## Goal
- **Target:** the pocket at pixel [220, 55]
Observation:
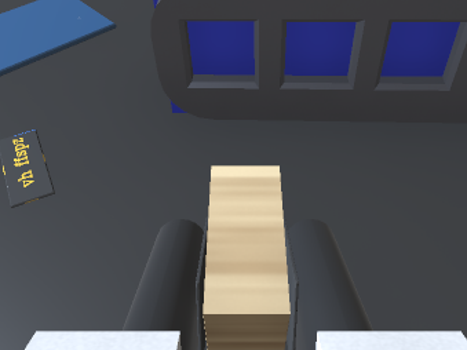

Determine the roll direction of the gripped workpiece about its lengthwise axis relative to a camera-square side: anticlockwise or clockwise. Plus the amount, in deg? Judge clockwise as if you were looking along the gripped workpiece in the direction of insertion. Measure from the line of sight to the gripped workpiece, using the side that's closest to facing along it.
1° clockwise
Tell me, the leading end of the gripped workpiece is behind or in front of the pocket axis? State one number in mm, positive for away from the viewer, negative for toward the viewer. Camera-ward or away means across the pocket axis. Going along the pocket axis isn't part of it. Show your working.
Leading end at (245, 188), pocket at (220, 55)
Gap along the axis ≈ 57.8 mm
Pushed straight in, it lands at (254, 71)
Its miss has a component of 10.6 px away from the viewer
Scale that way ≈ 2.5 px/mm
Offset = 10.6 / 2.5 = 4.2 mm
Answer: 4.2
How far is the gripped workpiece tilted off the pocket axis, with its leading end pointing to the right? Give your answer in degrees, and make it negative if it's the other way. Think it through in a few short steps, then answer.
Leading end at (245, 188)
30 mm back along its center line: (245, 281)
If it were straight, that would be at (237, 280)
The difference has a component of 8.1 px to the right
At about 4.21 px/mm, that's 8.1 / 4.21 = 1.9 mm
Its back end leans asin(1.9 / 30) = 4° that way, so its leading end points to the left
Answer: -4
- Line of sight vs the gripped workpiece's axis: 47°
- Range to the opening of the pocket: 17.5 cm
